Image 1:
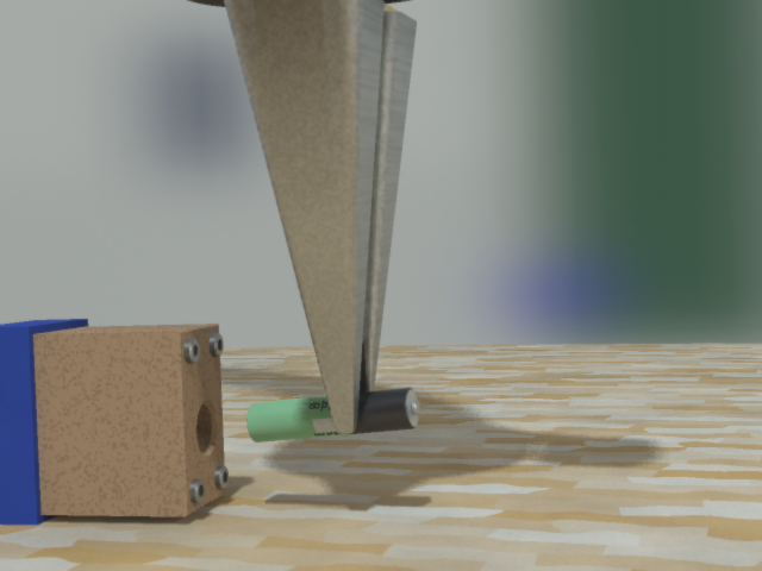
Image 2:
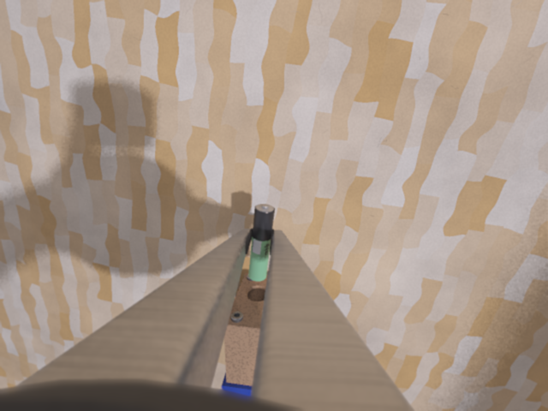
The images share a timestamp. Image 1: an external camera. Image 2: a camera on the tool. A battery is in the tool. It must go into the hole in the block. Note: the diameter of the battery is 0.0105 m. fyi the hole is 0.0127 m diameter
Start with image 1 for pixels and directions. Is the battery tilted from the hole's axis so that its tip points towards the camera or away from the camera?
away

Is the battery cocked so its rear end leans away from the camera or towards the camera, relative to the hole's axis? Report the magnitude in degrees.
towards, 7°

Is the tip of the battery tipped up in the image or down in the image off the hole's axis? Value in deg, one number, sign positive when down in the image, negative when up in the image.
5

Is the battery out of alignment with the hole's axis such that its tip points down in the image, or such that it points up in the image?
down
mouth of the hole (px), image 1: [207, 428]
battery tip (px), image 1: [254, 422]
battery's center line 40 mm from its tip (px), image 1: [397, 409]
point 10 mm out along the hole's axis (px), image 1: [242, 428]
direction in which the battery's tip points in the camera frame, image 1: [-0.94, 0.12, 0.32]
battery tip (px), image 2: [257, 275]
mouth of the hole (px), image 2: [257, 293]
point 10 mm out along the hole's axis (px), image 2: [257, 279]
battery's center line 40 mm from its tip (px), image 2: [264, 214]
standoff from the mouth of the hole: 13.3 mm
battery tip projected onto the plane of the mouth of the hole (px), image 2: [257, 294]
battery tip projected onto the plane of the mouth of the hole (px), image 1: [206, 422]

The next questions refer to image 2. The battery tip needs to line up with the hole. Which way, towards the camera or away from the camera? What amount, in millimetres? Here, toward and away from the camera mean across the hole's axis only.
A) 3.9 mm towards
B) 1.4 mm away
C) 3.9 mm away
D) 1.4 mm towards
B
